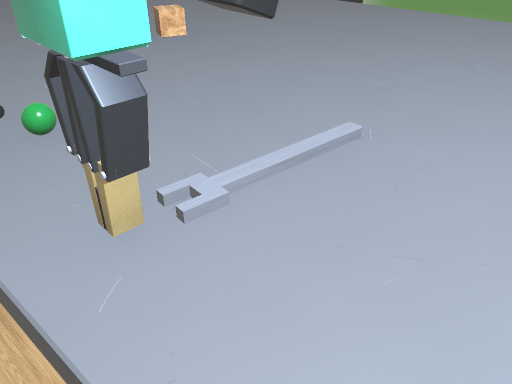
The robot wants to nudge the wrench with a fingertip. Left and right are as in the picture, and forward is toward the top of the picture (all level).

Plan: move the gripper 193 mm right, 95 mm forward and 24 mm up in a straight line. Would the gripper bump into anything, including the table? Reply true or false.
true
